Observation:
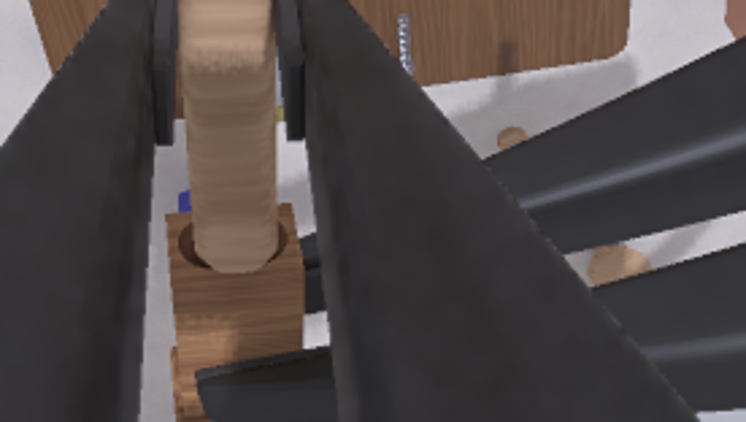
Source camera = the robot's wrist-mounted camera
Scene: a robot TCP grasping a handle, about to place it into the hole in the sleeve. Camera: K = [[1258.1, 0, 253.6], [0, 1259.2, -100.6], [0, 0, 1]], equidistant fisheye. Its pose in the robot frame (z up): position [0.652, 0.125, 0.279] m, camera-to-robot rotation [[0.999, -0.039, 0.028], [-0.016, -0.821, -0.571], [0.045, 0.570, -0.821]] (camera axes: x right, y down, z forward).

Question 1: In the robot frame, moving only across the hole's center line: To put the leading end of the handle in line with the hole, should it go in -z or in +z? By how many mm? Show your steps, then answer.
Move right ≈ -0.5 mm, along [1.00, 0.00, 0.00]
Move away from the camera ≈ 6.9 mm, along [0.00, -0.05, -1.00]
z: -0.5 × 0.0 + 6.9 × -1.0 = -6.9 mm
So: -z, 6.9 mm

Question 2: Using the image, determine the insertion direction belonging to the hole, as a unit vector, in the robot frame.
[0.00, -1.00, 0.05]

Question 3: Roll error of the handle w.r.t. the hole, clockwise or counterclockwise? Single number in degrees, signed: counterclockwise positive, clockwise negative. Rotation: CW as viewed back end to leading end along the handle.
-4

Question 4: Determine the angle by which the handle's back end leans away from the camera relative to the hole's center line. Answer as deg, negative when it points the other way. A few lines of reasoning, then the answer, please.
If it were straight, the handle would be seen about 42° from end-on
It's seen about 42° from end-on
Its back end leans 42 - 42 = 0°
So: 0

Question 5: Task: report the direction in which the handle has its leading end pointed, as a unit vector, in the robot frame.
[0.00, -1.00, 0.05]

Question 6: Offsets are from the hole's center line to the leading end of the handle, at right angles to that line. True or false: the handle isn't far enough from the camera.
True

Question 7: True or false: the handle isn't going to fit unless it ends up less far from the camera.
False

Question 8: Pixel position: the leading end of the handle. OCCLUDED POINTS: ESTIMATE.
[237, 262]

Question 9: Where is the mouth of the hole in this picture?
[232, 240]

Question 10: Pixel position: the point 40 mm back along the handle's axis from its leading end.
[227, 54]

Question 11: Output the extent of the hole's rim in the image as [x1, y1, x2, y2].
[178, 212, 287, 269]

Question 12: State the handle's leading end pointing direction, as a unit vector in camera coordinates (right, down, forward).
[0.02, 0.85, 0.53]

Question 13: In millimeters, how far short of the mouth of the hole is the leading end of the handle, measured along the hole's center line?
2.5 mm

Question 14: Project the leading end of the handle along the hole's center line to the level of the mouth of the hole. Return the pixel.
[237, 273]

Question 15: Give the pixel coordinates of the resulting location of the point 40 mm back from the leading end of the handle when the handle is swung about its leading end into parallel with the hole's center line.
[228, 54]
